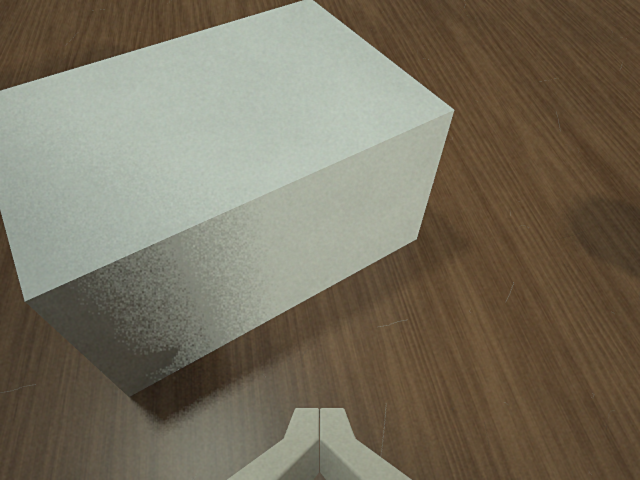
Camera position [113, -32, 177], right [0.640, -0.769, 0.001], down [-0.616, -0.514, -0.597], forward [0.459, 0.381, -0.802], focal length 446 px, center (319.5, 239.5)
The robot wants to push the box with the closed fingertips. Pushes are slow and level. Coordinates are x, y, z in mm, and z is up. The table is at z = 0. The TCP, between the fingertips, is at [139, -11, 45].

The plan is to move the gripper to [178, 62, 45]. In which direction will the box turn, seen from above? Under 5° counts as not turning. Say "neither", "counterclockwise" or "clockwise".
neither

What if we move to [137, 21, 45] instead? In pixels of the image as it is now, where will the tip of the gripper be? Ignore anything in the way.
[235, 361]
